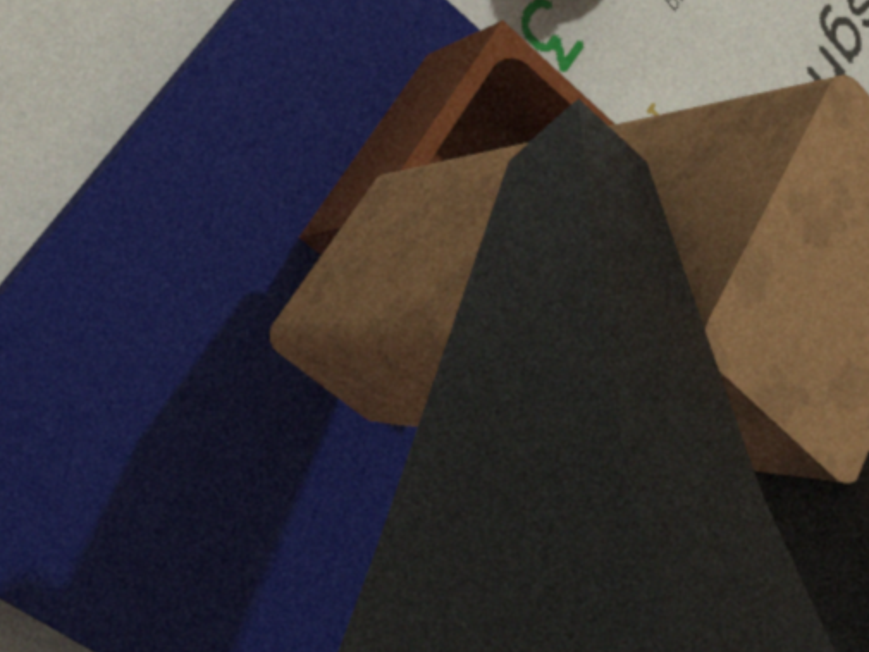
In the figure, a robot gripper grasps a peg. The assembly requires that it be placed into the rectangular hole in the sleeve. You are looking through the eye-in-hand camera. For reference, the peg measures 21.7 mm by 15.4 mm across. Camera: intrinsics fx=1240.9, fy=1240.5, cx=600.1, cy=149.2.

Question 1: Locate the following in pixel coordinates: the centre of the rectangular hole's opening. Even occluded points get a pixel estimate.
[512, 179]
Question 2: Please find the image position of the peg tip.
[382, 295]
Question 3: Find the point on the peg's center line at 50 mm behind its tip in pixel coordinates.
[710, 279]
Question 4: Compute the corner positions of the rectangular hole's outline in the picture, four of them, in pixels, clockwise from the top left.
[506, 45], [617, 146], [517, 318], [391, 217]
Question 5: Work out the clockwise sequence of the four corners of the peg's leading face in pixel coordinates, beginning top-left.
[385, 166], [488, 256], [379, 429], [261, 339]
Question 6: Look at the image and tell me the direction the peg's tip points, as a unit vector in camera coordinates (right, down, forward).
[-0.60, 0.12, 0.79]
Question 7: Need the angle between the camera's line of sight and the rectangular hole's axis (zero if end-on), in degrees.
31°
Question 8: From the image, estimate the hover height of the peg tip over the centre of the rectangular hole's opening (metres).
0.002 m
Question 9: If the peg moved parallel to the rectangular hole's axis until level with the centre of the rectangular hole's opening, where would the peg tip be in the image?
[374, 296]
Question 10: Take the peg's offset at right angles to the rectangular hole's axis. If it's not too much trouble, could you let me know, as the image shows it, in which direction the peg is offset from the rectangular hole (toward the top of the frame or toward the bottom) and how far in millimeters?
Toward the bottom of the frame, 10 mm
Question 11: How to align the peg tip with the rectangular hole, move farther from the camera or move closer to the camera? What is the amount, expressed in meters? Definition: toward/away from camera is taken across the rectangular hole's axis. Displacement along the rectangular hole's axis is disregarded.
farther, 0.019 m
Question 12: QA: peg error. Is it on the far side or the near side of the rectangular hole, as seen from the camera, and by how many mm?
Near side, 19 mm
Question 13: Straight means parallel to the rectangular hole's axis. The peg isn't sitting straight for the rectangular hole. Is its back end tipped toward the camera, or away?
Away
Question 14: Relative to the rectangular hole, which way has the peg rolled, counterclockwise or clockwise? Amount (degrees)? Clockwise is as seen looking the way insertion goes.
clockwise, 1°
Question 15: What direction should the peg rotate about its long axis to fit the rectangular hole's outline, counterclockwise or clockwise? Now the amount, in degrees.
counterclockwise, 1°
